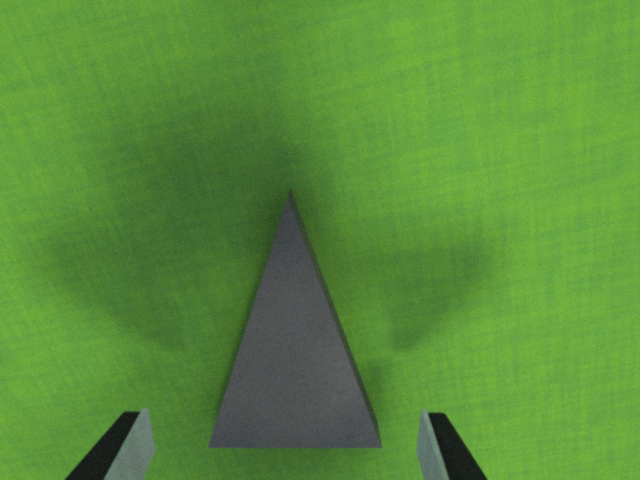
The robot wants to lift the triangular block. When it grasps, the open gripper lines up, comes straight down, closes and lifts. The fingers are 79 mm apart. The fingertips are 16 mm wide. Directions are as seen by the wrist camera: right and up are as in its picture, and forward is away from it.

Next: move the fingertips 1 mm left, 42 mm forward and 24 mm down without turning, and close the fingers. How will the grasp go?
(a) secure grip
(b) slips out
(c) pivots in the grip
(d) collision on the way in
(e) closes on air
a
